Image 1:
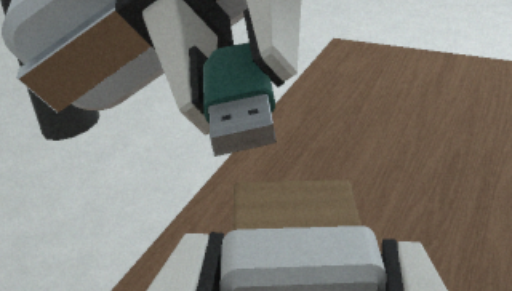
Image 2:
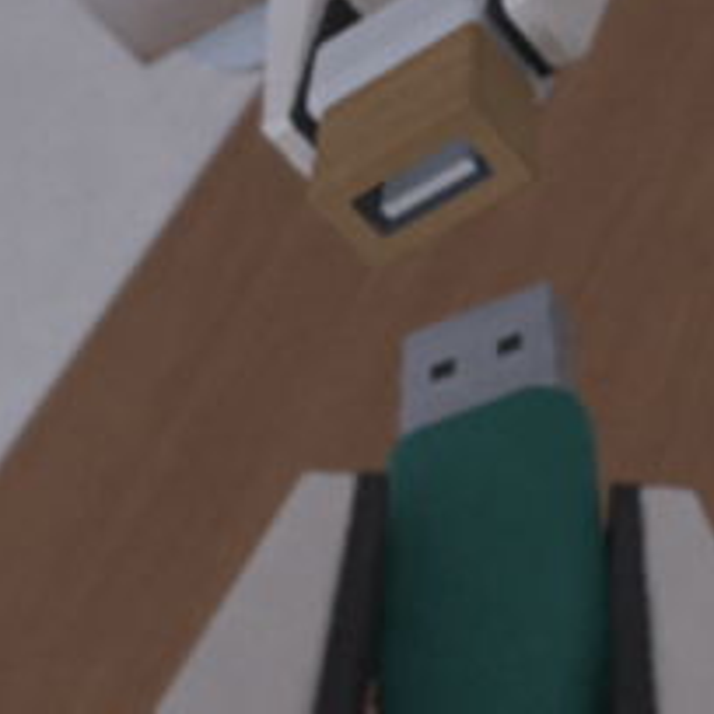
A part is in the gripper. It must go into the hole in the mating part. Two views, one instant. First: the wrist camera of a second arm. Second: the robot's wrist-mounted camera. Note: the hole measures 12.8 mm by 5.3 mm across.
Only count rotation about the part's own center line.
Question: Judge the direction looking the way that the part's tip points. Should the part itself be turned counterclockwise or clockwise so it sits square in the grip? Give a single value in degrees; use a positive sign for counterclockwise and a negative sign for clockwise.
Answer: -26.5

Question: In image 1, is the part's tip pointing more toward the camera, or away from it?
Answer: toward
